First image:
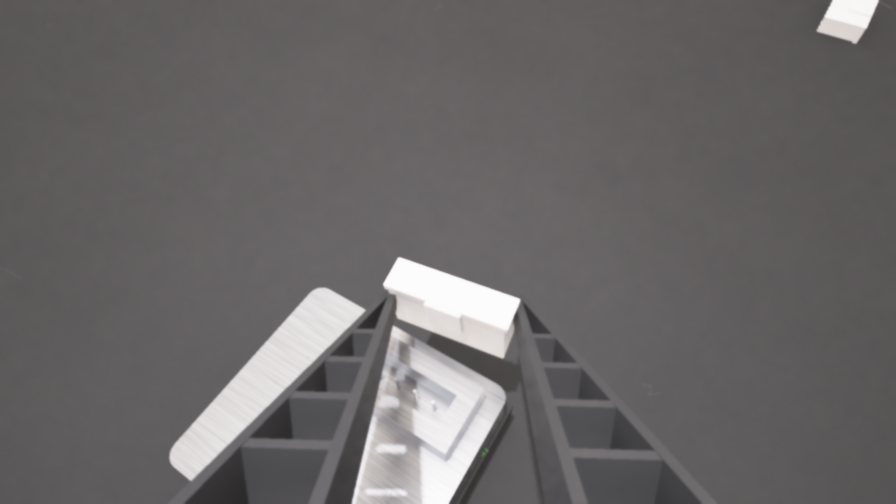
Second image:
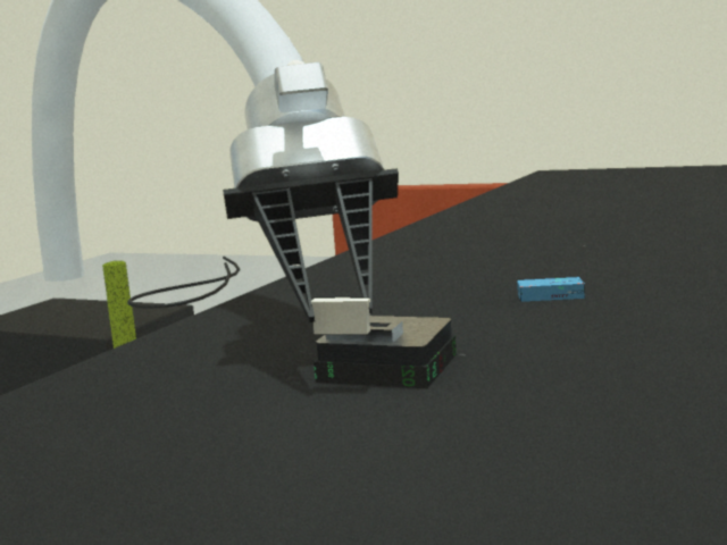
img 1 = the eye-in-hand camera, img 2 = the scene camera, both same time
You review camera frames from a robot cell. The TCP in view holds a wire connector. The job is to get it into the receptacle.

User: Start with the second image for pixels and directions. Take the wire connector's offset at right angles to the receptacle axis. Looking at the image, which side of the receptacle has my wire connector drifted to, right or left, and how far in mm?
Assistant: Left, 13.6 mm

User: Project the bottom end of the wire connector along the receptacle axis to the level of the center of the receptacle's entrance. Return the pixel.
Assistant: (342, 333)

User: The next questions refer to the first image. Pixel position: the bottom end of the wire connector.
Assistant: (454, 325)

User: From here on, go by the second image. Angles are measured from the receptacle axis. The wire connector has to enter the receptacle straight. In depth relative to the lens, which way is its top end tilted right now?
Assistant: Away from the lens

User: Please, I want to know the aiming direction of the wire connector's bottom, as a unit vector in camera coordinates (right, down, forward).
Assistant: [0.05, 0.99, 0.14]

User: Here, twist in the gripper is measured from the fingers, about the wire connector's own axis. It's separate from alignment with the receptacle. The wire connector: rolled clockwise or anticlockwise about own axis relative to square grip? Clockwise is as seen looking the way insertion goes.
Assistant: clockwise

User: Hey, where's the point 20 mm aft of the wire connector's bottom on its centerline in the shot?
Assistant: (340, 300)

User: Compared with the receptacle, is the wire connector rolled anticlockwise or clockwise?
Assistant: anticlockwise

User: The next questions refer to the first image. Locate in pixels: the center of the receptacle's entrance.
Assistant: (396, 378)

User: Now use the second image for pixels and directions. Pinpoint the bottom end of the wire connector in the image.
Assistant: (342, 332)

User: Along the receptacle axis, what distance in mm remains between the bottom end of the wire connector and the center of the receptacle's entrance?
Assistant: 0.6 mm

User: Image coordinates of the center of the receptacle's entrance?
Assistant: (363, 324)

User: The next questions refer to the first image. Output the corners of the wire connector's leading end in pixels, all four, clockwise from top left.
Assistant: (410, 295), (513, 332), (503, 358), (398, 318)

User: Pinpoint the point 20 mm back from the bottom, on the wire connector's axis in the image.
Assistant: (450, 292)

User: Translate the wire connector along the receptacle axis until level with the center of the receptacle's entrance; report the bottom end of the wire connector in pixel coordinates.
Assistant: (454, 326)

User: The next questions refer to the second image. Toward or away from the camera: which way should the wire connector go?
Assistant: Away from the camera

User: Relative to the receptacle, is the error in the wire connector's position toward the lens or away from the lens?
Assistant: Toward the lens

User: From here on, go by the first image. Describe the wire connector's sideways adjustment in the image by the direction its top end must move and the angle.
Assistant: Right, 3°

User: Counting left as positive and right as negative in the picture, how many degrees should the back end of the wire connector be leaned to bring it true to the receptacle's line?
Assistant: -3°
